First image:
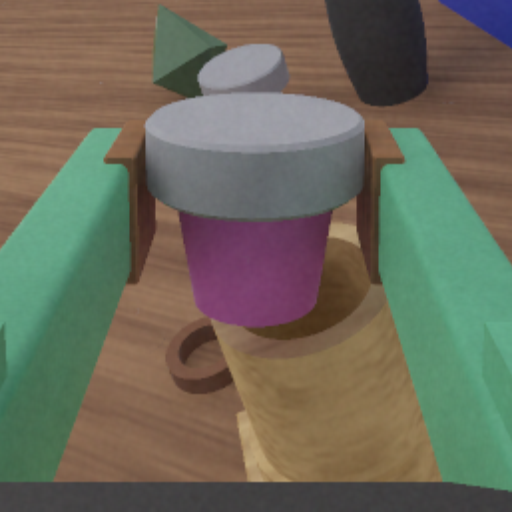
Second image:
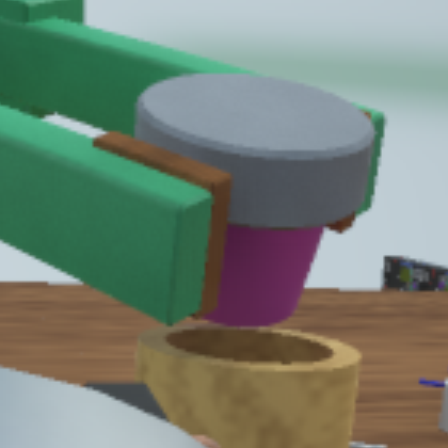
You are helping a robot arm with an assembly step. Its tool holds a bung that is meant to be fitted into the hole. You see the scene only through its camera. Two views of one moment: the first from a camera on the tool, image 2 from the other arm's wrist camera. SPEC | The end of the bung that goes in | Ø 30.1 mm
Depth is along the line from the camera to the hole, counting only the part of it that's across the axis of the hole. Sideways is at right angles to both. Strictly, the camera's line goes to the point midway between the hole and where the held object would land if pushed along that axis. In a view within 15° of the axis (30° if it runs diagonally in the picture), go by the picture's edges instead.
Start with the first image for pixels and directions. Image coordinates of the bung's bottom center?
(255, 296)

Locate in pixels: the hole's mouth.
(300, 284)

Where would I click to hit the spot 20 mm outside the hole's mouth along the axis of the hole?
(275, 207)

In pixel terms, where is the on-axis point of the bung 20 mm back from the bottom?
(255, 199)

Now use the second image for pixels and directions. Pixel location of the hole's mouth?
(249, 344)

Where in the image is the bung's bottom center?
(234, 293)

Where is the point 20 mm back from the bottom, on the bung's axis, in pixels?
(247, 196)

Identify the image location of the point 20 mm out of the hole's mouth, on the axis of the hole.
(257, 231)

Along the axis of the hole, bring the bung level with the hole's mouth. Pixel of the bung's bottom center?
(231, 331)

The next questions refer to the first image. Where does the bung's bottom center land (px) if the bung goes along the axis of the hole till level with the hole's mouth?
(265, 324)

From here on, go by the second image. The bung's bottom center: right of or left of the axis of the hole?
Left

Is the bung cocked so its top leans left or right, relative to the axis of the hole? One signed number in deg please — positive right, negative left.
4

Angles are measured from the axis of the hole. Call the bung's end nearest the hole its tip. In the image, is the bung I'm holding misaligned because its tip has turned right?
No

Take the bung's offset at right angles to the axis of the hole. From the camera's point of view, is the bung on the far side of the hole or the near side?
The far side

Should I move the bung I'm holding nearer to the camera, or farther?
I should move it nearer.

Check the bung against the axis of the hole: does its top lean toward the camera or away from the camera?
Toward

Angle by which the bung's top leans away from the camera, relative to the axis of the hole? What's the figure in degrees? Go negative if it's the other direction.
-21
